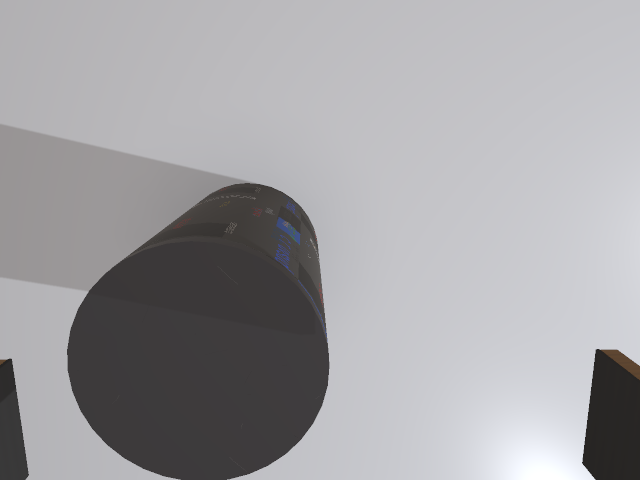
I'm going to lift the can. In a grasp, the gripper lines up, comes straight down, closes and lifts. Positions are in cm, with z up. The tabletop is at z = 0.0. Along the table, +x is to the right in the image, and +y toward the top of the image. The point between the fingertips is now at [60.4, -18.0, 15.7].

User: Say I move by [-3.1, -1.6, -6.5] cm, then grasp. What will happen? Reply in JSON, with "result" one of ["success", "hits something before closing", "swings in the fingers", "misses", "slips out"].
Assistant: {"result": "success"}
